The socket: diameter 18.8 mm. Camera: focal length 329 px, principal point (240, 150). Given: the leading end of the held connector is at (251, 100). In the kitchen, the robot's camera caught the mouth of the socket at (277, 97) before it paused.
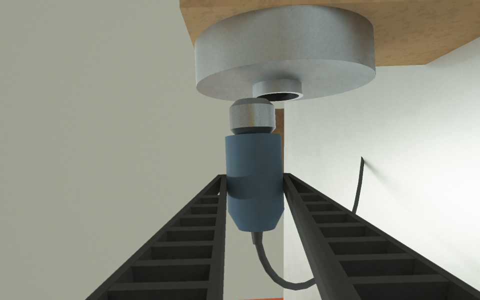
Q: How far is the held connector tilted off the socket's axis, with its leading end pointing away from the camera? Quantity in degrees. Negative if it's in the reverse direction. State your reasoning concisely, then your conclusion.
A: Leading end at (251, 100)
50 mm back along its center line: (256, 227)
If it were straight, that would be at (256, 227)
The difference has a component of 0.2 px towards the camera
At about 0.52 px/mm, that's 0.2 / 0.52 = 0.4 mm
Its rear end leans asin(0.4 / 50) = 0° that way
Answer: 0
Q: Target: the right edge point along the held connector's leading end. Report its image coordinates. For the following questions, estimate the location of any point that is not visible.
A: (267, 100)
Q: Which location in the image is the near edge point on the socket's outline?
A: (278, 92)
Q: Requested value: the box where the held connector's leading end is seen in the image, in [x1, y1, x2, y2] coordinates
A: [235, 97, 267, 103]
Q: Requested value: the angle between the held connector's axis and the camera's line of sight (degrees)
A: 79°
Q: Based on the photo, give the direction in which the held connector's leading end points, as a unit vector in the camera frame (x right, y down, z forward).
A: [-0.04, -1.00, 0.04]
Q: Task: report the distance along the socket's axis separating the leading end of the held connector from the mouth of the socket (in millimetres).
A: 3.6 mm
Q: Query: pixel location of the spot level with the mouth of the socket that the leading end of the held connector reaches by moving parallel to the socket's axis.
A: (251, 92)
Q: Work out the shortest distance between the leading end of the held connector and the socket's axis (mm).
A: 17.7 mm
